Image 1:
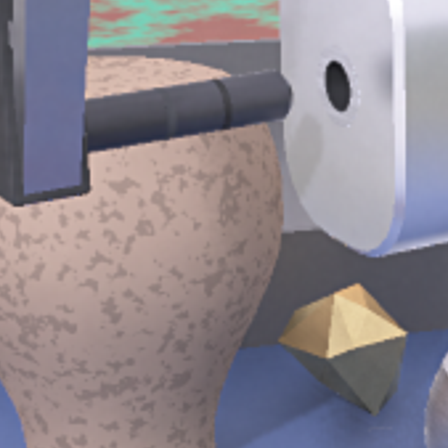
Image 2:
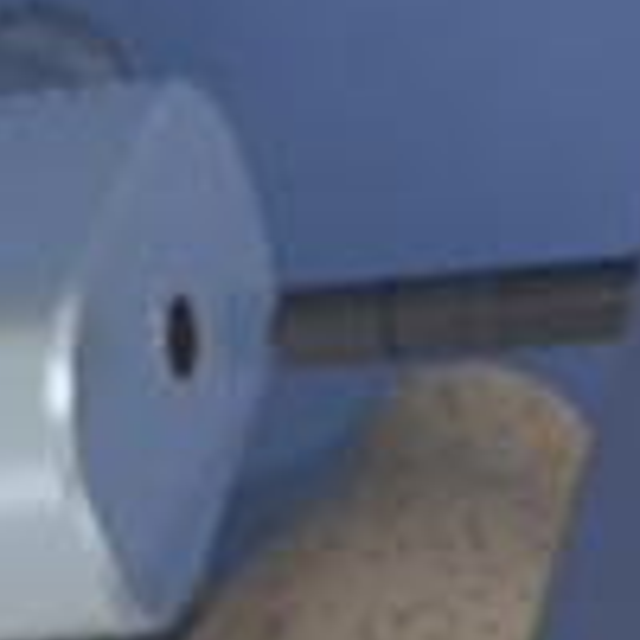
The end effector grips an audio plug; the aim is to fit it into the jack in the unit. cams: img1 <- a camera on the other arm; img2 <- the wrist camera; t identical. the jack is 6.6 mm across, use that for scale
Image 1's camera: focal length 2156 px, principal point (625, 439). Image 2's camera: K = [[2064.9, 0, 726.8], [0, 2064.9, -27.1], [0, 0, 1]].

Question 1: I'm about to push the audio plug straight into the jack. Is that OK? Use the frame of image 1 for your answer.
Yes. It's lined up and straight, so slide it straight in.
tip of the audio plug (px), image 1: (284, 93)
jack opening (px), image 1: (337, 86)
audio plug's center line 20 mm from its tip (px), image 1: (137, 117)
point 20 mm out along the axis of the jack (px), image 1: (195, 109)
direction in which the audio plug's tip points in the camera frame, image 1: [0.79, -0.23, 0.56]
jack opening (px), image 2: (181, 337)
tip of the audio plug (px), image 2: (277, 330)
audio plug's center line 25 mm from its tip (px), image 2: (599, 299)
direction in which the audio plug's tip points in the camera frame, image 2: [-0.99, 0.11, 0.11]
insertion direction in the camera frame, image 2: [-0.99, 0.10, 0.11]
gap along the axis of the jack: 7.6 mm
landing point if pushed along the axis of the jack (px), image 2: (181, 338)
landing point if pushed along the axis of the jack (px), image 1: (337, 85)
